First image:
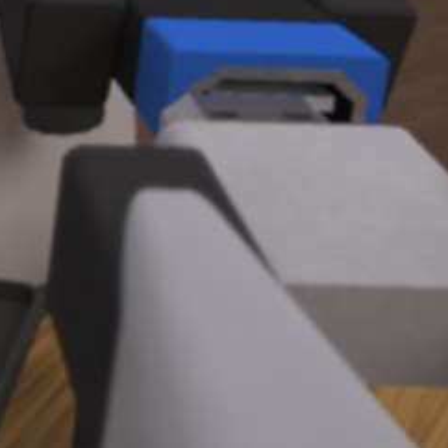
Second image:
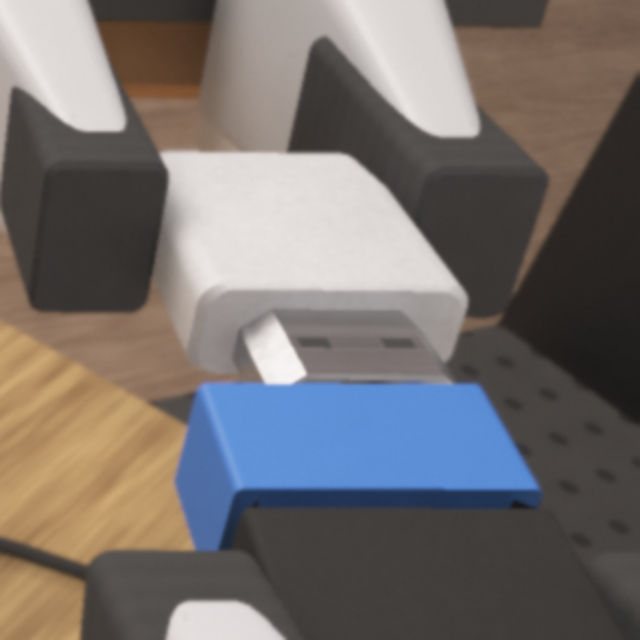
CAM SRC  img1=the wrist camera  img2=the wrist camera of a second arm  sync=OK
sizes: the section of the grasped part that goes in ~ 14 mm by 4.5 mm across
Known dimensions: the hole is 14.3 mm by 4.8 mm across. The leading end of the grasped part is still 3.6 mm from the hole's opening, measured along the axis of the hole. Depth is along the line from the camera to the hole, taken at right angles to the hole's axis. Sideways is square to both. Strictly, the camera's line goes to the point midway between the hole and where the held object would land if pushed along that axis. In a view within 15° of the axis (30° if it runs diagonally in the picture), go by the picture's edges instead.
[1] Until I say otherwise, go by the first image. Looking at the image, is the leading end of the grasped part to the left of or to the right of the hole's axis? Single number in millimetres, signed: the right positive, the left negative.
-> -4

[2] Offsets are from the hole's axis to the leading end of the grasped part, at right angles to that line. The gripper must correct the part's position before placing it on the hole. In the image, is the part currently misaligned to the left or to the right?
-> To the left
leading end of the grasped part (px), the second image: (369, 402)
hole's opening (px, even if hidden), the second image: (324, 437)
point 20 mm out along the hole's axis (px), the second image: (249, 268)
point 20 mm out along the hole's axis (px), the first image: (370, 199)

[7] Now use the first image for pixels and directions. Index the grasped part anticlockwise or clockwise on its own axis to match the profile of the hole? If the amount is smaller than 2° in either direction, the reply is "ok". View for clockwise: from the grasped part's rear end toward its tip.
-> ok

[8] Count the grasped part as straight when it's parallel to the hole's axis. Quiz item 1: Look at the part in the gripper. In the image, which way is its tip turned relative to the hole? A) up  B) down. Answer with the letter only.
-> A
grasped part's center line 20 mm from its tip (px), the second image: (285, 259)
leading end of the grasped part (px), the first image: (240, 117)
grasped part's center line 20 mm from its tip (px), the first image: (330, 239)
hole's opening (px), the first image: (274, 105)
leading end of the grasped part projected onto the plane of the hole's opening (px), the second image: (385, 437)
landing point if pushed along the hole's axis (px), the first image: (227, 102)

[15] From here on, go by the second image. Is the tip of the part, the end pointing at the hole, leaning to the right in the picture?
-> Yes

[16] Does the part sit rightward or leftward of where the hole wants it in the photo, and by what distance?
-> Rightward, 4 mm
